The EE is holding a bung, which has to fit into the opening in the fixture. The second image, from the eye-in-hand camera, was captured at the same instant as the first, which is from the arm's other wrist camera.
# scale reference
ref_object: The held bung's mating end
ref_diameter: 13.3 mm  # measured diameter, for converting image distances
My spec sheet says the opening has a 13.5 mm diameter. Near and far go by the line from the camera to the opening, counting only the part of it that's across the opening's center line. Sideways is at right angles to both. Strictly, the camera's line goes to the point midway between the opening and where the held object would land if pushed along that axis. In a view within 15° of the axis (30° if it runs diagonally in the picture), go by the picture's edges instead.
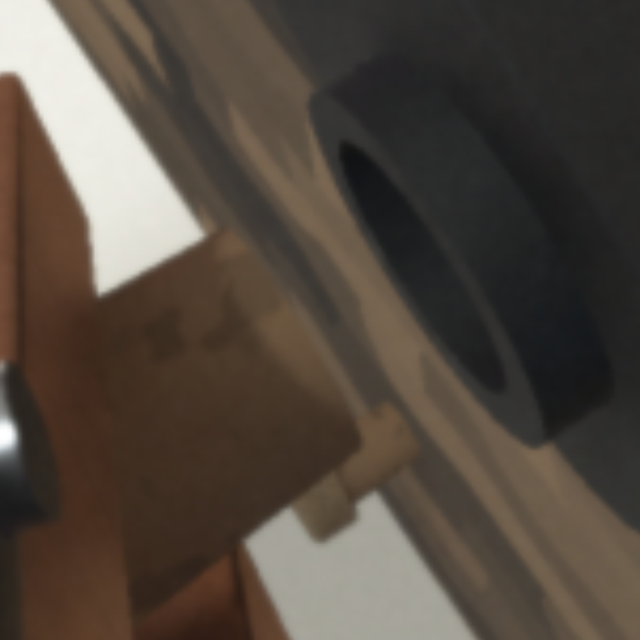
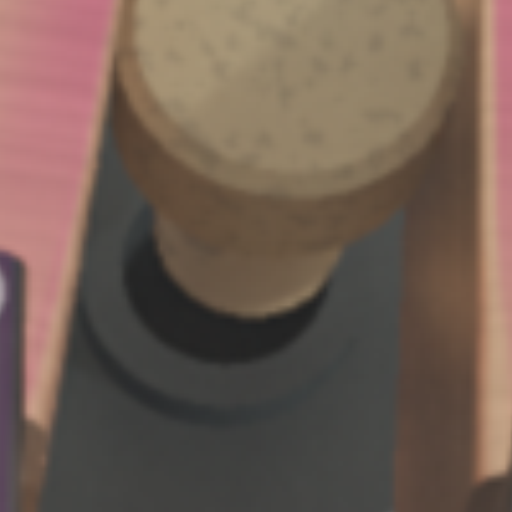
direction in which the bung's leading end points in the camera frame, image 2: [-0.19, 0.52, 0.83]
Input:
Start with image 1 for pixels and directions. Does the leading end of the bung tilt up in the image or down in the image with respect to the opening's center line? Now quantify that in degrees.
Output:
up, 1 degree
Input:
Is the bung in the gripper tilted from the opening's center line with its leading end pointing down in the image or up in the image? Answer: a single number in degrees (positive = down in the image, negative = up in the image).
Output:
-1
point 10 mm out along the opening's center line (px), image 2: (242, 203)
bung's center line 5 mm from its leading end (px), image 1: (204, 392)
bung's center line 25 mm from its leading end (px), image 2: (289, 46)
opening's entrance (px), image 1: (419, 265)
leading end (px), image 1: (291, 335)
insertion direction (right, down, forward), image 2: [-0.21, 0.52, 0.83]
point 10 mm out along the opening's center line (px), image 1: (247, 375)
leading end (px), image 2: (250, 226)
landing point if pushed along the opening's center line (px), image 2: (239, 269)
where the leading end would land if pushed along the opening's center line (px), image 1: (416, 255)
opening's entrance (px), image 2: (227, 264)
